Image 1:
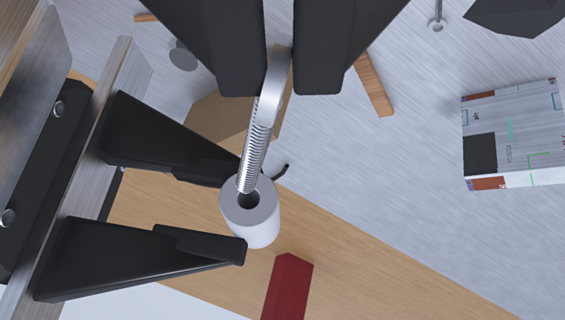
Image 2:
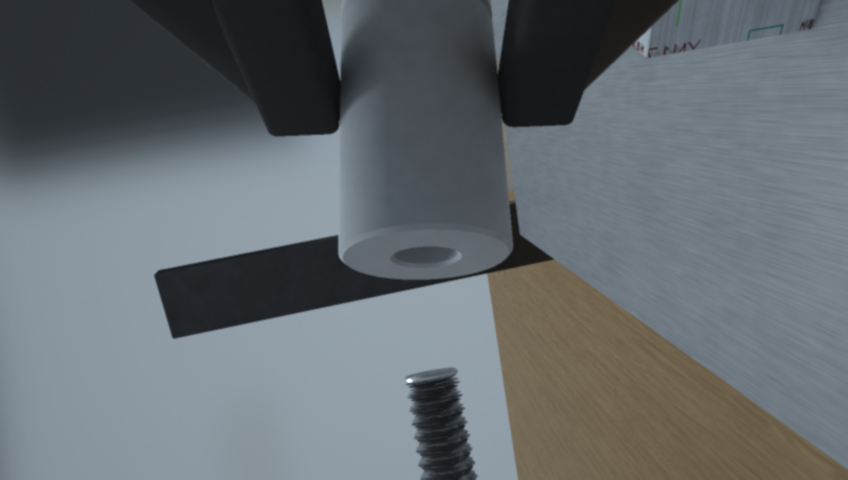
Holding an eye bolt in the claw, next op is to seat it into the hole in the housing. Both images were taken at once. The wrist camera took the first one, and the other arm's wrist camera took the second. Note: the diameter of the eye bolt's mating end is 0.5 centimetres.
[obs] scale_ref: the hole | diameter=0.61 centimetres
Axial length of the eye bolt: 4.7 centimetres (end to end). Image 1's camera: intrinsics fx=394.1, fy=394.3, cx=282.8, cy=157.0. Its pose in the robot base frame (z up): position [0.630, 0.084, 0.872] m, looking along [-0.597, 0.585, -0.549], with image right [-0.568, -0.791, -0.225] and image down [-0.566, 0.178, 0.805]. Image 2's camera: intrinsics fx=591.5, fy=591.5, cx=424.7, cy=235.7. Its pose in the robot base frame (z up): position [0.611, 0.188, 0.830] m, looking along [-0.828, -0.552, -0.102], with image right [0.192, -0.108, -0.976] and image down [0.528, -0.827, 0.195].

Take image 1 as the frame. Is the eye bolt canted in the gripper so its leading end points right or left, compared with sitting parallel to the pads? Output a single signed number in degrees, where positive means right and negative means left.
-12
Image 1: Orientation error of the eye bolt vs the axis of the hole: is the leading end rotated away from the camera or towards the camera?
towards
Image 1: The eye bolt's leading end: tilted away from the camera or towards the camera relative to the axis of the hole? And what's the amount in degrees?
towards, 2 deg
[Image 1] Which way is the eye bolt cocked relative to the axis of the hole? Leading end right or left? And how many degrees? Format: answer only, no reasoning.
left, 13 deg
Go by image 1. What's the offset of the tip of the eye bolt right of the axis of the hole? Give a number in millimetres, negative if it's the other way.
0.1
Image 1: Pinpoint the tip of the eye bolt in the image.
(245, 184)
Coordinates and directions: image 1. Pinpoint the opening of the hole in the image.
(248, 198)
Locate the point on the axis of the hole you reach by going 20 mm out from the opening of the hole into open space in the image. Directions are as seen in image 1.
(240, 170)
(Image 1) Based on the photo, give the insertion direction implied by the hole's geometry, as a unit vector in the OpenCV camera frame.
[0.01, 0.40, 0.92]
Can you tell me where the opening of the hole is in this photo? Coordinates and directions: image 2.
(425, 257)
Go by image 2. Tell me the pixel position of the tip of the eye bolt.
(430, 372)
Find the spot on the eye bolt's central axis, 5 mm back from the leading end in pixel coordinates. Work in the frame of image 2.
(440, 429)
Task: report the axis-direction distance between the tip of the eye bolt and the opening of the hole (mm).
10.6 mm
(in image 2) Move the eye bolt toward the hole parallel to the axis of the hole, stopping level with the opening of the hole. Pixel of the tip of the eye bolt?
(426, 258)
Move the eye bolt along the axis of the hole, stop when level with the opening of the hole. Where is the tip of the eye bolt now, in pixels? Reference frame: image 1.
(248, 198)
